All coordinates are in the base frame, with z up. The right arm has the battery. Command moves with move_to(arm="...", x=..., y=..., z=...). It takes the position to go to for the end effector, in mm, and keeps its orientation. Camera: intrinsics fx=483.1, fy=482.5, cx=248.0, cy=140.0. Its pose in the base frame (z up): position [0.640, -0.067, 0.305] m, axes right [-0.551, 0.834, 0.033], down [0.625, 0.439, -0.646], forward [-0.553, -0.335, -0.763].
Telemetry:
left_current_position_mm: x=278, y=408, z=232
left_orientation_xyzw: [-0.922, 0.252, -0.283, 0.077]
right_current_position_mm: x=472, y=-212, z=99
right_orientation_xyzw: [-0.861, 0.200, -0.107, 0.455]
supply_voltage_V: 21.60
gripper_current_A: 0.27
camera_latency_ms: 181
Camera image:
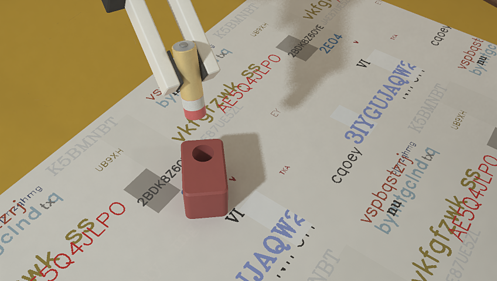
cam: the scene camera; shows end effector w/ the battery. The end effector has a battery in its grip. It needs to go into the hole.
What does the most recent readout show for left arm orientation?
[-0.922, 0.252, -0.283, 0.077]
